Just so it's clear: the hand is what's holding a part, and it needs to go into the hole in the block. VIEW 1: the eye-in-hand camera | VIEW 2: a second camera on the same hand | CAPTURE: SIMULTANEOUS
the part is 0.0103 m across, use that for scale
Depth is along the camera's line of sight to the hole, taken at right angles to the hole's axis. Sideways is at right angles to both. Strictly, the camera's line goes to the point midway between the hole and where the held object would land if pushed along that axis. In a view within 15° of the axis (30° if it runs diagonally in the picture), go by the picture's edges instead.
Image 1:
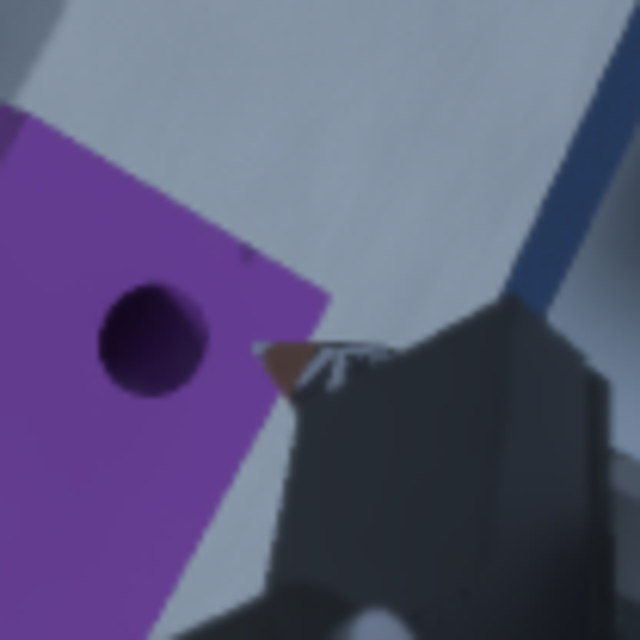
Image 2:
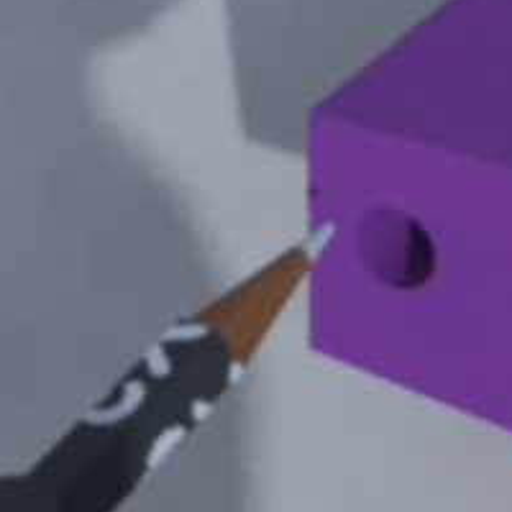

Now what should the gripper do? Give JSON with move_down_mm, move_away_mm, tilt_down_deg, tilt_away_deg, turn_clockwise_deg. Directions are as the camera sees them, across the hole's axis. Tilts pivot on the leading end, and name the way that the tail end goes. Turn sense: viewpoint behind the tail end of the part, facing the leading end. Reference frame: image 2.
{"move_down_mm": 6.9, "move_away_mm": 2.3, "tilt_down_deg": -4, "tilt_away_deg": -5, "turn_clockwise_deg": 0}
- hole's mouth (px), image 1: [154, 340]
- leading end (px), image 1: [257, 348]
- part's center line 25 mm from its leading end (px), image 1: [357, 401]
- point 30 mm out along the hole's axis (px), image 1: [293, 419]
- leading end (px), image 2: [329, 226]
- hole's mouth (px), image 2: [394, 249]
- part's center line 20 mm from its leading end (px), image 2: [221, 338]
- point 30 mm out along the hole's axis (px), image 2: [232, 393]
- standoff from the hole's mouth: 7.1 mm
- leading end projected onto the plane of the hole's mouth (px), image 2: [367, 194]
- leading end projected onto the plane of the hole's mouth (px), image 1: [226, 332]

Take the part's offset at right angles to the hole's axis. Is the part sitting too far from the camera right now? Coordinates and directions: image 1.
Yes

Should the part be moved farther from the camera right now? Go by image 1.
No
